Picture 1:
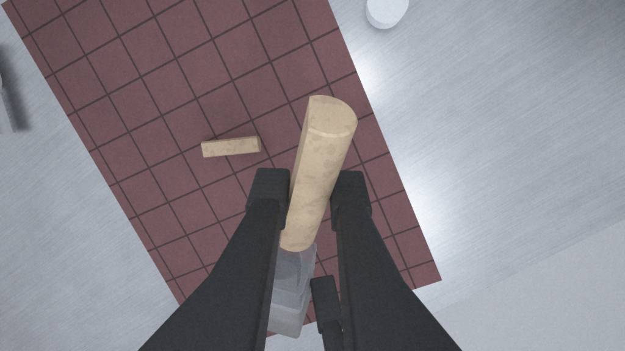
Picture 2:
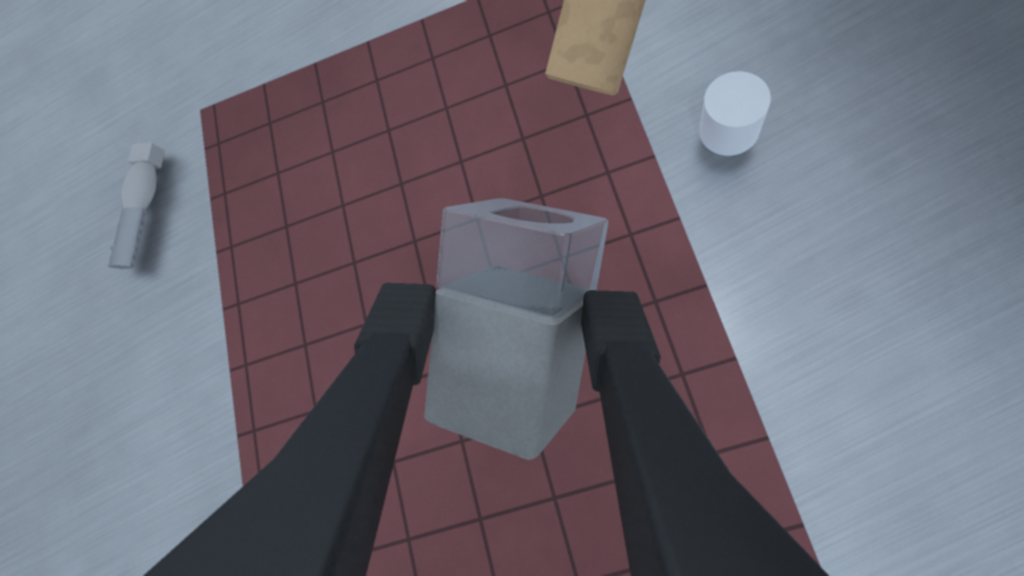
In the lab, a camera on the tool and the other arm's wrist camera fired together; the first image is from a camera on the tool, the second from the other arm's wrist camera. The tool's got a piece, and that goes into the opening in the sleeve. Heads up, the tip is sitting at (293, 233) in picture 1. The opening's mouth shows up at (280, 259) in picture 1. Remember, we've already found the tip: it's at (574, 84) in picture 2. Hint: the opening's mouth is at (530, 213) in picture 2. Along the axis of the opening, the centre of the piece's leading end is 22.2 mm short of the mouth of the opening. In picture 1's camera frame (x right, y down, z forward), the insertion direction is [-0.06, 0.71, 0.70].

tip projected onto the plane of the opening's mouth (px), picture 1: (292, 268)
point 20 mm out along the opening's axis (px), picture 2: (546, 96)
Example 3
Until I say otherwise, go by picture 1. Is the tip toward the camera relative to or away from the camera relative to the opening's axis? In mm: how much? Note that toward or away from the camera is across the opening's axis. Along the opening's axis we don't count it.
3.8 mm toward
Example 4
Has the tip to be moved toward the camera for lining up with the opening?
no
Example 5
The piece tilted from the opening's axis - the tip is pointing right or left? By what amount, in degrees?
7 degrees left
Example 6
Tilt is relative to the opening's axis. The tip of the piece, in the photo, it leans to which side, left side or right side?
left
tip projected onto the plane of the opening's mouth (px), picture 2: (554, 220)
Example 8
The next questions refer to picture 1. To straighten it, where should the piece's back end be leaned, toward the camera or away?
It should be leaned away from the camera.
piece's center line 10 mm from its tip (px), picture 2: (592, 17)
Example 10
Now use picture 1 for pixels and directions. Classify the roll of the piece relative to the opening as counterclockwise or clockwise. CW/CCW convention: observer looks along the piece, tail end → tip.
counterclockwise
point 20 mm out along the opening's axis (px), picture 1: (279, 227)
